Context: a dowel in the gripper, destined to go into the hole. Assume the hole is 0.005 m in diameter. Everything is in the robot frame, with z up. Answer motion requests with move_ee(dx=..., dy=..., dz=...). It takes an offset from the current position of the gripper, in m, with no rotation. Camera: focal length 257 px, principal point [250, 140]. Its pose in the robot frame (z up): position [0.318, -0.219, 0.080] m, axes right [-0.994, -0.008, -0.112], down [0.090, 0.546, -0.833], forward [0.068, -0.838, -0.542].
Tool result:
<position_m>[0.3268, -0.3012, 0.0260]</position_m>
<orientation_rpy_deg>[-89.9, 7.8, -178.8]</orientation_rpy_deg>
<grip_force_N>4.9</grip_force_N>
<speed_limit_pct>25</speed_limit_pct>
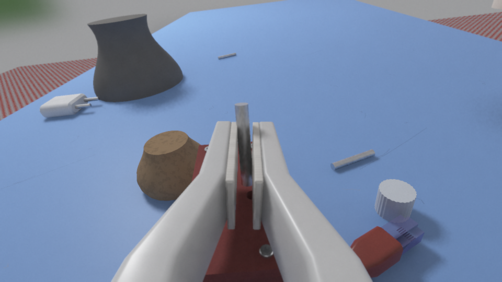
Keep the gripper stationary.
move_ee(dx=0.0000, dy=0.0000, dz=0.0000)

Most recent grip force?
4.9 N
